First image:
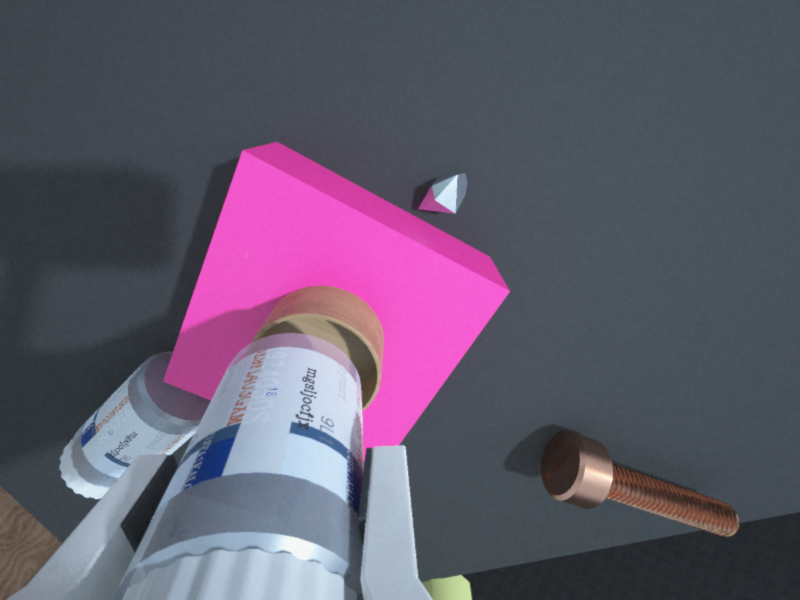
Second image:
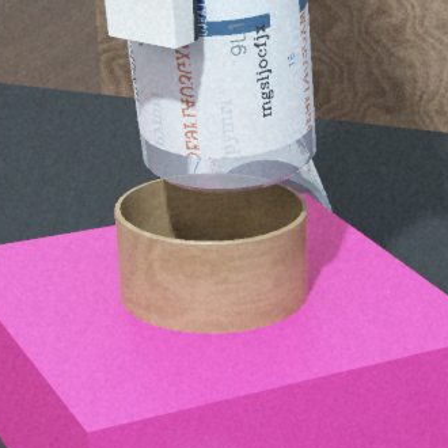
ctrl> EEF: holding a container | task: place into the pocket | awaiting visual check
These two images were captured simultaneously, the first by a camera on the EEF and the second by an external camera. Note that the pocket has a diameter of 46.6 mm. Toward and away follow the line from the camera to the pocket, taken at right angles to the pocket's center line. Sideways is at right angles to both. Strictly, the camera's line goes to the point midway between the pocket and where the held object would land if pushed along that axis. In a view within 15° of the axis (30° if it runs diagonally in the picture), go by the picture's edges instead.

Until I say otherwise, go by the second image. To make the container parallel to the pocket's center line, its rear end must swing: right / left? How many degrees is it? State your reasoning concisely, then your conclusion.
Leading end at (230,156)
30 mm back along its center line: (220,43)
If it were straight, that would be at (227,39)
The difference has a component of 7.8 px left
At about 4.16 px/mm, that's 7.8 / 4.16 = 1.9 mm
Its rear end leans asin(1.9 / 30) = 4° that way, so its leading end points right
Answer: 4 degrees right
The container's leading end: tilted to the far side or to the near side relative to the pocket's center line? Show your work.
If it were straight, the container would be seen about 70° from end-on
It's seen about 65° from end-on
Its rear end leans 70 - 65 = 5° to the near side, so its leading end points to the far side
Answer: far side
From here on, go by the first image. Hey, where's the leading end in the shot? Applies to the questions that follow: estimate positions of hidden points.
(294,387)
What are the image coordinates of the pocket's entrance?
(313,374)
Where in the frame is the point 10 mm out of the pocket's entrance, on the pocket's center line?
(307,391)
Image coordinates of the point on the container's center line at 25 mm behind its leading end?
(282,444)
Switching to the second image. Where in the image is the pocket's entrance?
(212,205)
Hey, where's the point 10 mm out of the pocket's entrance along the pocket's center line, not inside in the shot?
(210,169)
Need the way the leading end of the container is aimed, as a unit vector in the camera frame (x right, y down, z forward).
[0.00, 0.82, 0.58]
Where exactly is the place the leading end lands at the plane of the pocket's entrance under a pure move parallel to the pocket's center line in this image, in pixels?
(232,205)
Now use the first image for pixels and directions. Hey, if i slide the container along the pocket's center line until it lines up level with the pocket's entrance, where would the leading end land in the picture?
(303,364)
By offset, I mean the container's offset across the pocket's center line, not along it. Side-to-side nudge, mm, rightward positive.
4.4 mm
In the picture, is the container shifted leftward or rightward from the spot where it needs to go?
It's shifted leftward.
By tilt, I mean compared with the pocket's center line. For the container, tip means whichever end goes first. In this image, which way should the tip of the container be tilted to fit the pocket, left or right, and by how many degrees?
Right, 6 degrees
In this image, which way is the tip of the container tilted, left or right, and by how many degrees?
Left, 6 degrees
